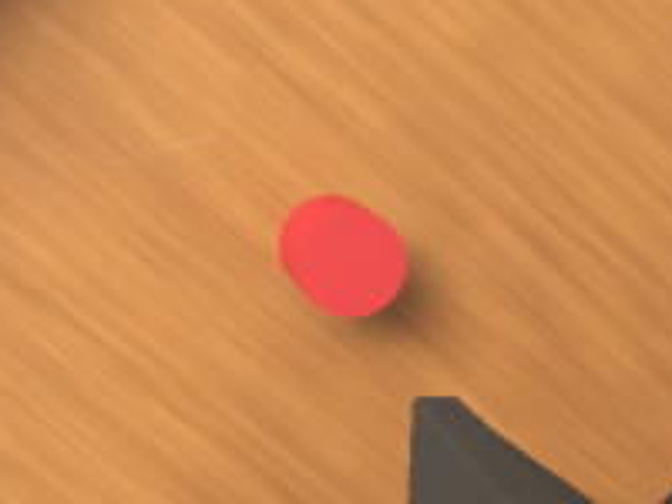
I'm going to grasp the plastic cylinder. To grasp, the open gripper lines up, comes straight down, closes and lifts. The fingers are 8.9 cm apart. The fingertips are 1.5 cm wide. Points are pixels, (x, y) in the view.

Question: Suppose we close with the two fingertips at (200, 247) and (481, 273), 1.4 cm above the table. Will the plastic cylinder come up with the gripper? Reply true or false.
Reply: true
